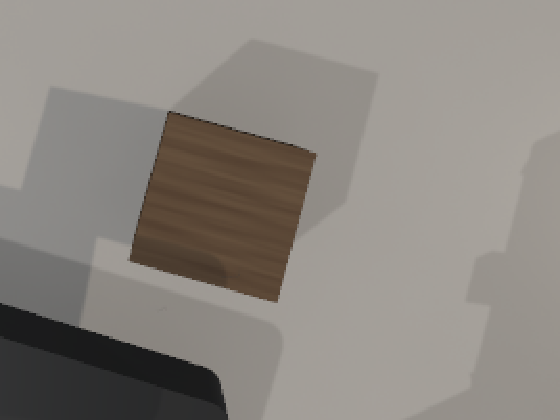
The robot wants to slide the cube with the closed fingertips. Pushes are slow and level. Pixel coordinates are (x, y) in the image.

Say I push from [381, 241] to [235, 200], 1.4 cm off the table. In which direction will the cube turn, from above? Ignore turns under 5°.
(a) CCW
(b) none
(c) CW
b
